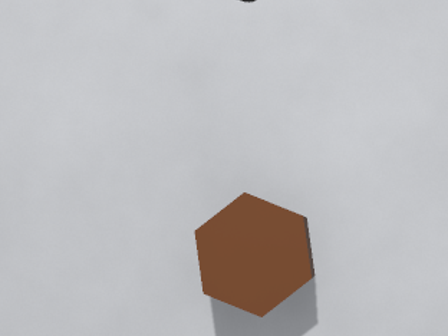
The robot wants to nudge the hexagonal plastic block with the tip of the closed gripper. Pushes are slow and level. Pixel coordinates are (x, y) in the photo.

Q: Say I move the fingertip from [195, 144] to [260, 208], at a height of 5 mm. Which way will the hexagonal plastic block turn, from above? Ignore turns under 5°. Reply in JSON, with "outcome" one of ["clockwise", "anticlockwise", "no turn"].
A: {"outcome": "clockwise"}
